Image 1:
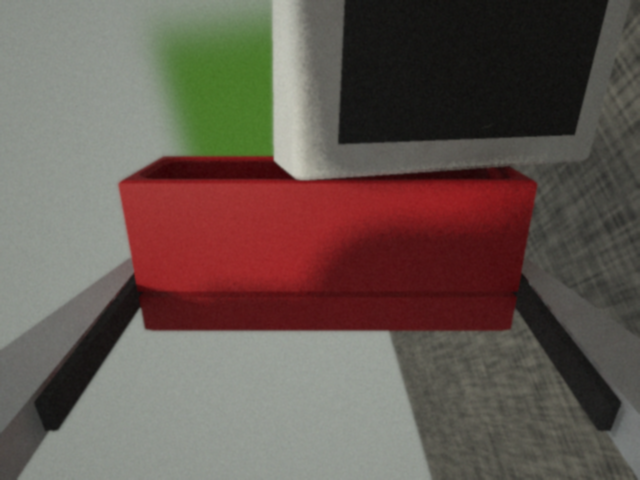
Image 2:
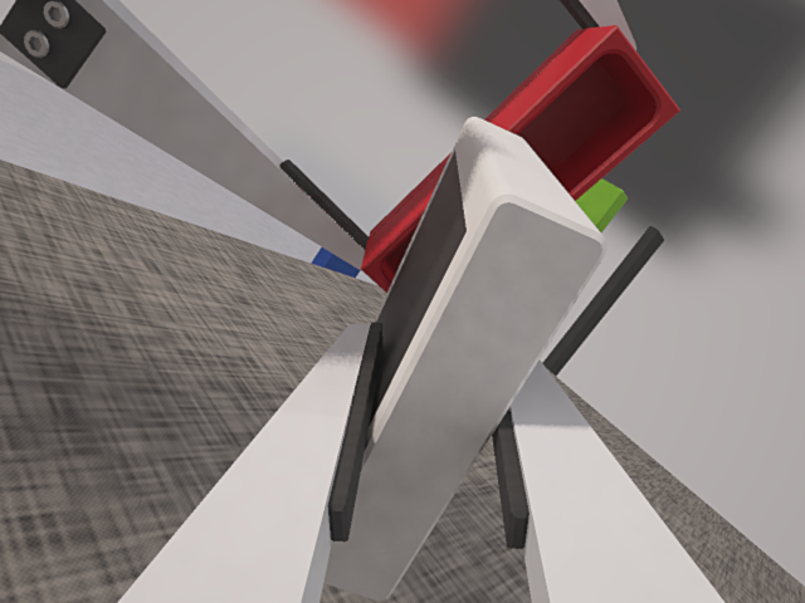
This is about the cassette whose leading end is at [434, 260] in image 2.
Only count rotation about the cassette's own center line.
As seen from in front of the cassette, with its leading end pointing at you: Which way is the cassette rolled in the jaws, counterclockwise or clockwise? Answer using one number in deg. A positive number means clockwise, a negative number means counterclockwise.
-23.0
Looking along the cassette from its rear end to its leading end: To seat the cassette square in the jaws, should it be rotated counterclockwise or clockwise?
Counterclockwise
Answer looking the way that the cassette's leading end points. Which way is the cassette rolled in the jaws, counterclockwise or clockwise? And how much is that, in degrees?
23.0° clockwise
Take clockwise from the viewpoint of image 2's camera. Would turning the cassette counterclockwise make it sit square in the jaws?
Yes
